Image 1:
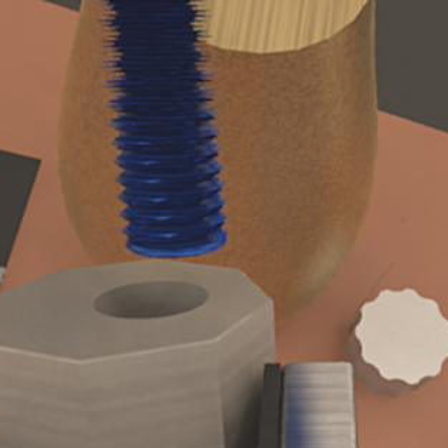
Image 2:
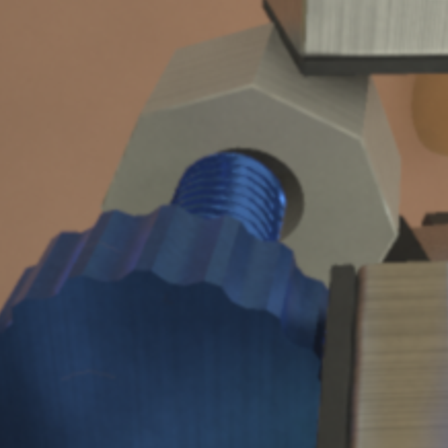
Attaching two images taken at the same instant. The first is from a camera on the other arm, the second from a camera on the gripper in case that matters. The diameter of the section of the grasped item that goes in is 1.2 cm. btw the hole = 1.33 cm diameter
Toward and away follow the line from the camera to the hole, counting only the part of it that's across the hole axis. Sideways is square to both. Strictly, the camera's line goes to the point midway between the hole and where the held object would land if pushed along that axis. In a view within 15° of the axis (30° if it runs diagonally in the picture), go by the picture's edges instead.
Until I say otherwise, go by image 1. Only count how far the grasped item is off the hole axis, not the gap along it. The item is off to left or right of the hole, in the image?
Right

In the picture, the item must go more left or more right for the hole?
More left

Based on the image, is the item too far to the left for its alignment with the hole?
No
